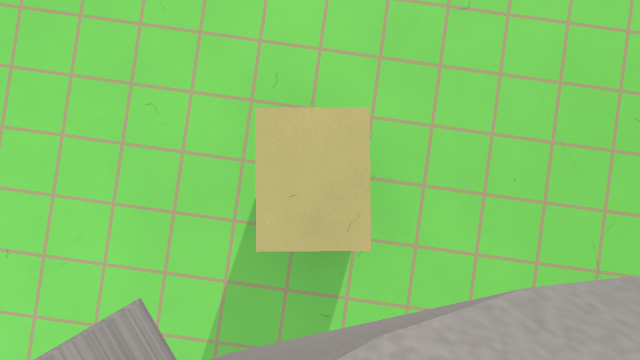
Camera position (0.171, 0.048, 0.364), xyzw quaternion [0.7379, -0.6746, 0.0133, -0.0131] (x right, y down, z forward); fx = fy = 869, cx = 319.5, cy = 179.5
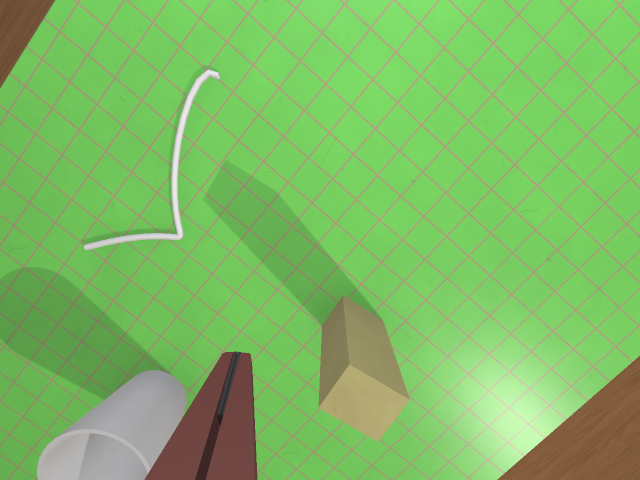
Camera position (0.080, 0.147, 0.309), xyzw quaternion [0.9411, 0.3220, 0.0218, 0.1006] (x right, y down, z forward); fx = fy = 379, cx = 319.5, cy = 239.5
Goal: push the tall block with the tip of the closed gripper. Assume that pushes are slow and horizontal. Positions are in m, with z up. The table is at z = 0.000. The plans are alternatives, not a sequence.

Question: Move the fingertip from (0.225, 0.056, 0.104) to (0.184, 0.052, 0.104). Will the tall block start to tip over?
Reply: Yes

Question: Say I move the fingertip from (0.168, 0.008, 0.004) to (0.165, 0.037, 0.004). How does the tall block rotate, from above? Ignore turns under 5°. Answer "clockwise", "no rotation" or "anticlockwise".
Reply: clockwise
